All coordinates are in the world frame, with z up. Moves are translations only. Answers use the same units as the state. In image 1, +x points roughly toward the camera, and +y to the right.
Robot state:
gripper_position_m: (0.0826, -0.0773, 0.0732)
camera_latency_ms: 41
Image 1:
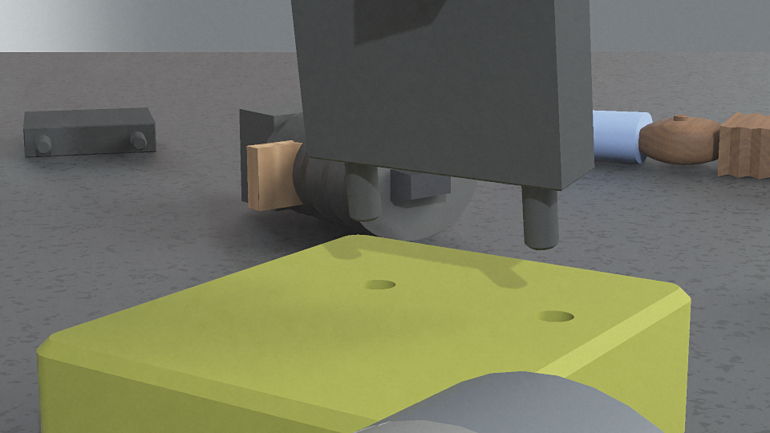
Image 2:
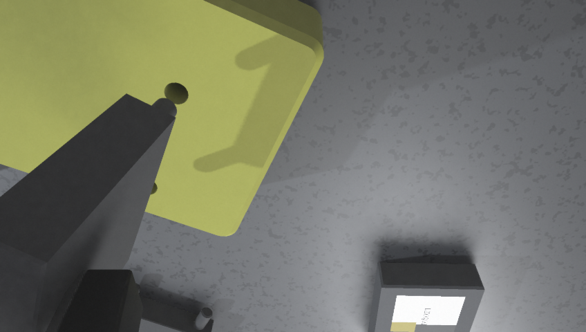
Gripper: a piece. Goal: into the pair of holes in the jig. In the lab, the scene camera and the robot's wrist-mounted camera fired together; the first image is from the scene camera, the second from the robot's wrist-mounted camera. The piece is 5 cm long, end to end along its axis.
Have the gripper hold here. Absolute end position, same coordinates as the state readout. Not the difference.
(0.0826, -0.0773, 0.0732)

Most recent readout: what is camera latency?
41 ms
